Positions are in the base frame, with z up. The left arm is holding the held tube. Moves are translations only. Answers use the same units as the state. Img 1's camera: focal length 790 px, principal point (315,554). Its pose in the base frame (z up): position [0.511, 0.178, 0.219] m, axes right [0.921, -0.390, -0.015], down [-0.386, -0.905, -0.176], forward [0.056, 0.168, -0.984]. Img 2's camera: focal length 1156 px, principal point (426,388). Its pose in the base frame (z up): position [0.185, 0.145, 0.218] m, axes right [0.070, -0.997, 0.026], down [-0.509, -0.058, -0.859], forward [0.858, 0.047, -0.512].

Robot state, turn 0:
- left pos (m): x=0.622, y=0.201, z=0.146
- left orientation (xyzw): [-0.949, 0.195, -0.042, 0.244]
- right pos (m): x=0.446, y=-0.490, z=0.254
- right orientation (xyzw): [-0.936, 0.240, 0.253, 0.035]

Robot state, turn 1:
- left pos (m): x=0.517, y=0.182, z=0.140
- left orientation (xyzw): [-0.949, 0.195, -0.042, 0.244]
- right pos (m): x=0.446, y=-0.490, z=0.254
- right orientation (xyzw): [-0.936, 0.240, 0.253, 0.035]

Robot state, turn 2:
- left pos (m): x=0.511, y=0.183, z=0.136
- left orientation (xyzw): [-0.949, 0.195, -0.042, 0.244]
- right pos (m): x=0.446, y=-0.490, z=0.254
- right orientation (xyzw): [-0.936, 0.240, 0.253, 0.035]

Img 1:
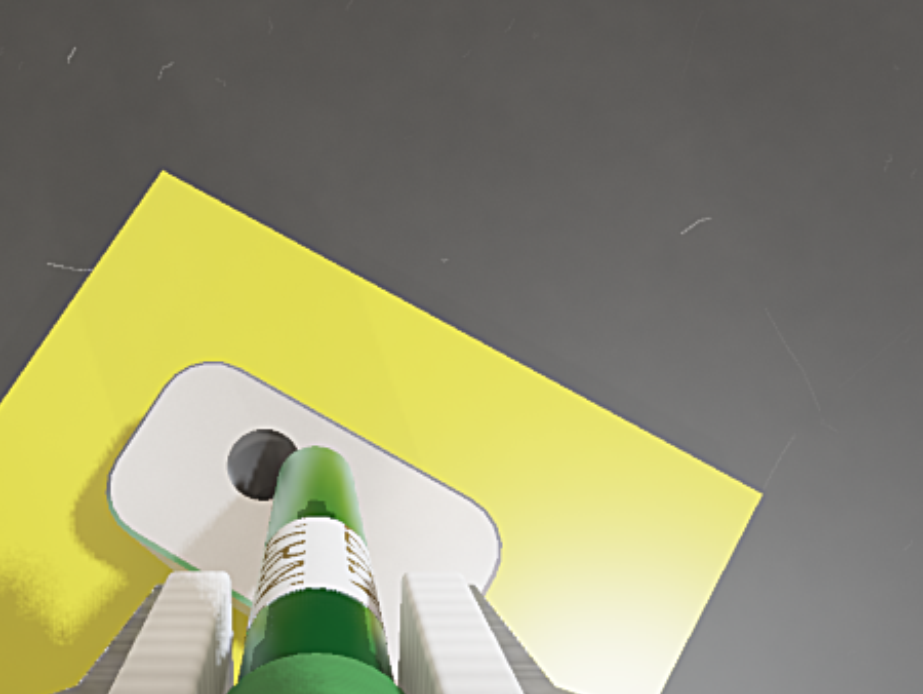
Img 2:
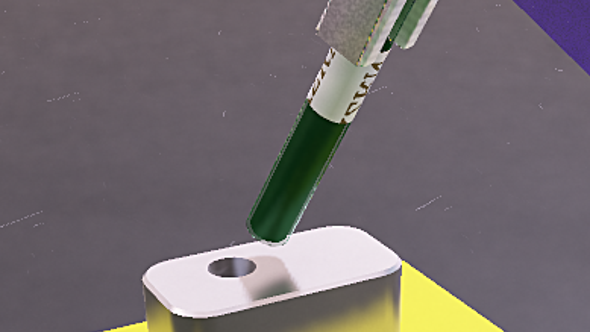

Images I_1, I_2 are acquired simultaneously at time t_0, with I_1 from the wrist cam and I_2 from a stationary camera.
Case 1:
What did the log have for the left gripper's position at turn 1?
x=0.517, y=0.182, z=0.140
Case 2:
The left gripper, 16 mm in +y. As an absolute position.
x=0.511, y=0.199, z=0.136
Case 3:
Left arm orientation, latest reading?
[-0.949, 0.195, -0.042, 0.244]
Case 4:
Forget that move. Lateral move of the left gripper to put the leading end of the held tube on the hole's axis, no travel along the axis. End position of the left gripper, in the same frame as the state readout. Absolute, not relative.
x=0.503, y=0.193, z=0.136
